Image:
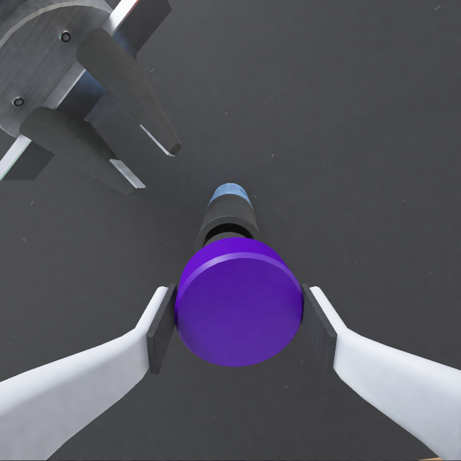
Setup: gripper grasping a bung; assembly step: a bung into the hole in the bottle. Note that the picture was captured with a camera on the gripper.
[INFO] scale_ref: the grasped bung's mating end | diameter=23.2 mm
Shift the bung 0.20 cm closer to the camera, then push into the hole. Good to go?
No. That move goes the wrong way. Swing the bung's back end 5° left, pivoting on its tip. Shift the bung 0.20 cm farther from the camera. Then push it straight in.
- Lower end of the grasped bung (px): (228, 258)
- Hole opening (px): (229, 249)
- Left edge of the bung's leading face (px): (200, 258)
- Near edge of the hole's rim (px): (229, 223)
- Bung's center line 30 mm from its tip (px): (237, 301)
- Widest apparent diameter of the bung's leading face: 55 px
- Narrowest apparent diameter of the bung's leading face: 51 px
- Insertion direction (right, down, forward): [0.00, -0.27, 0.96]
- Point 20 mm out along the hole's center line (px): (228, 267)
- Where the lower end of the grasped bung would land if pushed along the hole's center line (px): (228, 244)
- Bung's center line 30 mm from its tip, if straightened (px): (227, 301)
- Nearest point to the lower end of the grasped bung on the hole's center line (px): (228, 263)
